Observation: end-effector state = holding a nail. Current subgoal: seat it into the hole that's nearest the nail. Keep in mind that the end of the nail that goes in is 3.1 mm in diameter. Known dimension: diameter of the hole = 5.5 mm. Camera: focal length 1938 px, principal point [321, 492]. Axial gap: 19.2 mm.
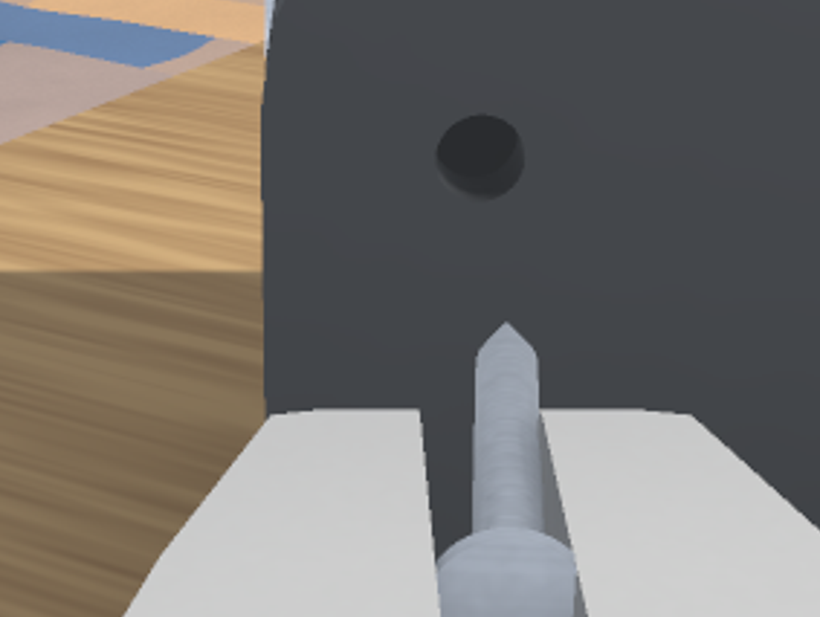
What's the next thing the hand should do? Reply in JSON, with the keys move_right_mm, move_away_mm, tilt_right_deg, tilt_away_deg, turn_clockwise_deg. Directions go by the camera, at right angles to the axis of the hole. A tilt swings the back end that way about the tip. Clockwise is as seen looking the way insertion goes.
{"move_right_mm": 0.7, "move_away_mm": -3.2, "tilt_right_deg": 5, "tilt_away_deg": 0, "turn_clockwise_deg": 0}
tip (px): [506, 327]
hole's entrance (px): [480, 158]
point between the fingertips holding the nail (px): [477, 441]
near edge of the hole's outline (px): [470, 116]
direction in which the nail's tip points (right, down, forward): [0.08, -0.47, 0.88]
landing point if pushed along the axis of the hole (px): [480, 209]
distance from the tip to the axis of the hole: 3.3 mm
